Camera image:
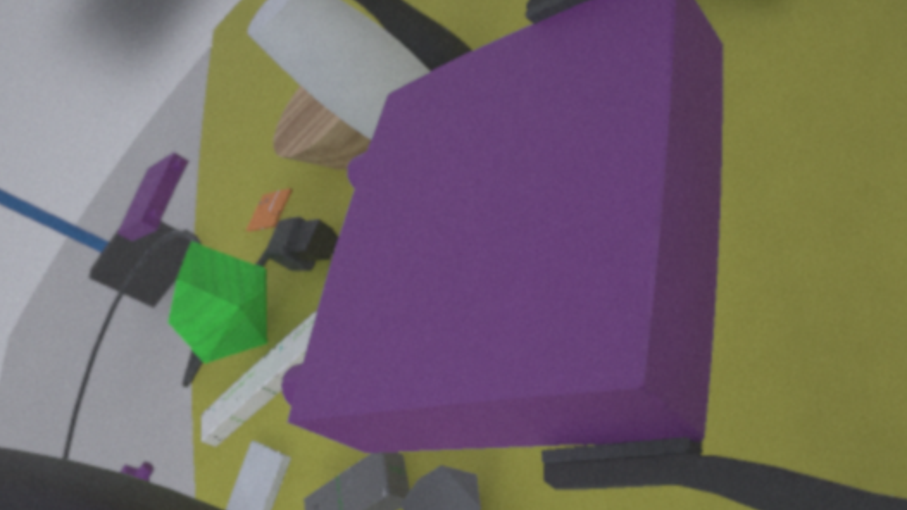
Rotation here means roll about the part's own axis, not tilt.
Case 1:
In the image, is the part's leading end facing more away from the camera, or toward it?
Away

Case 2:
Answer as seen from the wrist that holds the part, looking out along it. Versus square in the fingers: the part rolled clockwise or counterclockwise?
Clockwise
